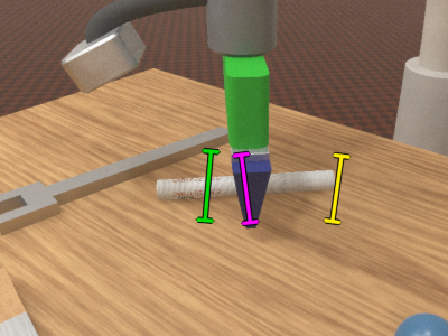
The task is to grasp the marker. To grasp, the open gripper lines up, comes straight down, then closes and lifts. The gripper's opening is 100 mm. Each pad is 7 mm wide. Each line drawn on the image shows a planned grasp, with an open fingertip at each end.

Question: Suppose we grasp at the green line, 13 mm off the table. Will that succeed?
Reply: No.
